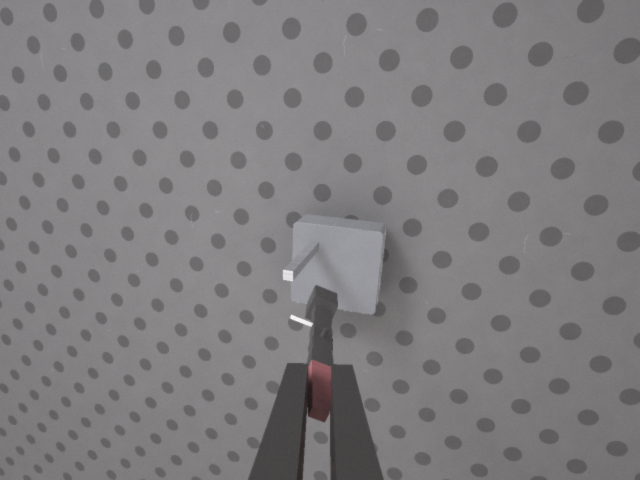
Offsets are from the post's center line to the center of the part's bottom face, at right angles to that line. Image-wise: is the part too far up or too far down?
Too far down

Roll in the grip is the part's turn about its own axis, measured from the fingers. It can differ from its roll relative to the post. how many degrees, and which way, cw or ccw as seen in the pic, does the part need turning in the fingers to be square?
21° ccw

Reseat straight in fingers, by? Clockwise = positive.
-21°

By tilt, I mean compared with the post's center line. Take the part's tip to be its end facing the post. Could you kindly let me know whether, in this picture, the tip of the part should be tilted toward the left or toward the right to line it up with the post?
The tip should be tilted toward the right.

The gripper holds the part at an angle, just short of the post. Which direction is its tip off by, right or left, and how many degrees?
Left, 13 degrees

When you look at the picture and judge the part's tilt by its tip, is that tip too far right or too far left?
The tip is too far left.

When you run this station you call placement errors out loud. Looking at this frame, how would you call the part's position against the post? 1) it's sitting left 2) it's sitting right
2

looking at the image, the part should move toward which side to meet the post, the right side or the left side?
the left side

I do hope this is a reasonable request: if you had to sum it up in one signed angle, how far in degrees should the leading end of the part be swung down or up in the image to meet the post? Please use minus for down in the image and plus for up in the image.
+2°

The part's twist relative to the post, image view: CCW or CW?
CW

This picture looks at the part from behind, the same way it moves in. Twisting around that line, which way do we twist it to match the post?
Counterclockwise.

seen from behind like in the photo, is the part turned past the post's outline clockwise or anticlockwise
clockwise
